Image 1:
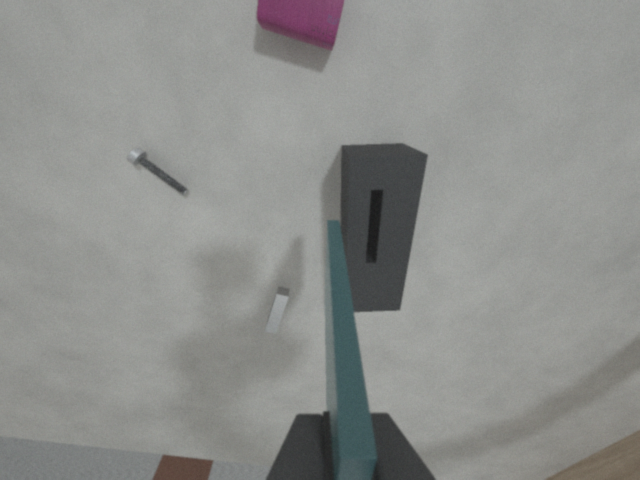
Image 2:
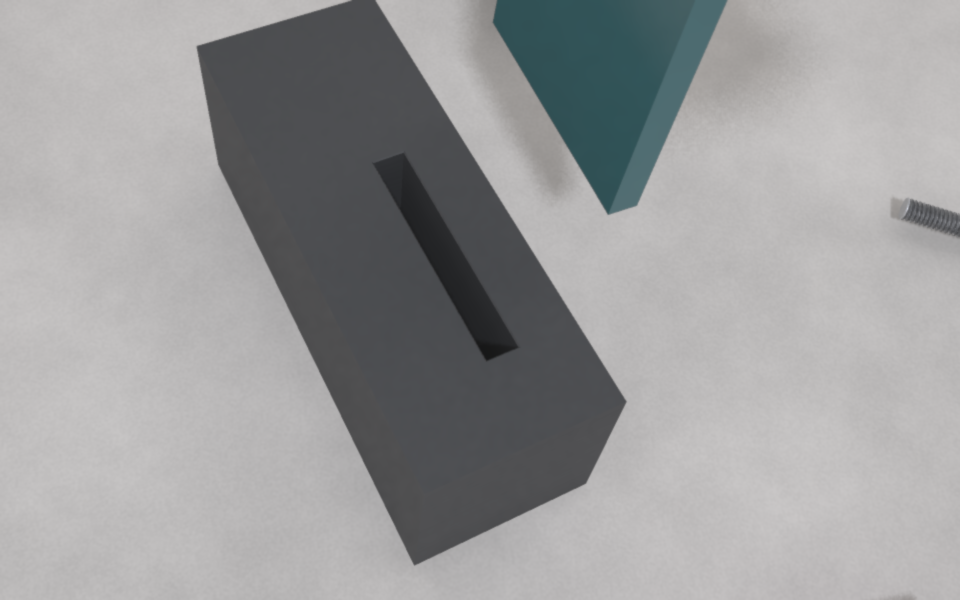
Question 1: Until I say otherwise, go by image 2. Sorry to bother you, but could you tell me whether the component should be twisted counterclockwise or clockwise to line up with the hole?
Counterclockwise
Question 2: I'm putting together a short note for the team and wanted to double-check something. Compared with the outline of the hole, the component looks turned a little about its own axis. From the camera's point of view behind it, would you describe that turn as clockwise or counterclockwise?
Clockwise
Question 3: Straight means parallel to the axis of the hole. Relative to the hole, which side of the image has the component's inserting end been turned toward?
Left
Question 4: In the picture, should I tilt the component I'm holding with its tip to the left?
No
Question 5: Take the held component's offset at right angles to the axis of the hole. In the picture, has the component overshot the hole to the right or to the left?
It has overshot to the right.
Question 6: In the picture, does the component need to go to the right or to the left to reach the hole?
It needs to go to the left.
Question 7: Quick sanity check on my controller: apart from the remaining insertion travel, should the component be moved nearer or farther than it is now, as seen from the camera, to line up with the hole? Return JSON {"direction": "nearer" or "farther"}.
{"direction": "nearer"}
